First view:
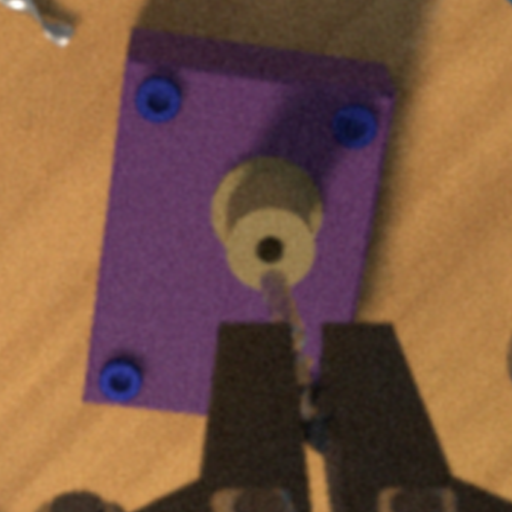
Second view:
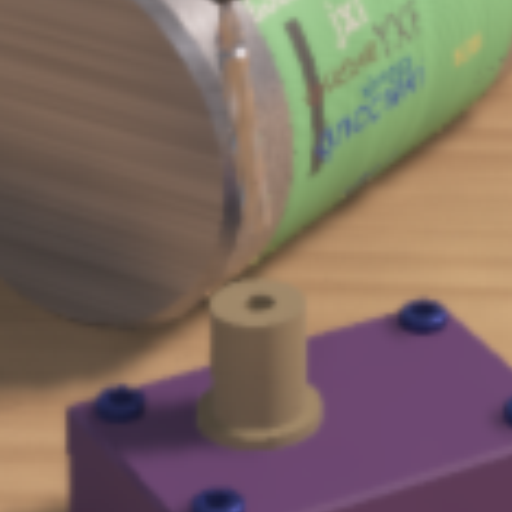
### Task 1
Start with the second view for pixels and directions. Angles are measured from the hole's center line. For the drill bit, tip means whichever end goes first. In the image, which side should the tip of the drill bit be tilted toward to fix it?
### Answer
Left
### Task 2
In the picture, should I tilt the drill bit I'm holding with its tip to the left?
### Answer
Yes
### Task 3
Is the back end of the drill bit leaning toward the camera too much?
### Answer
Yes
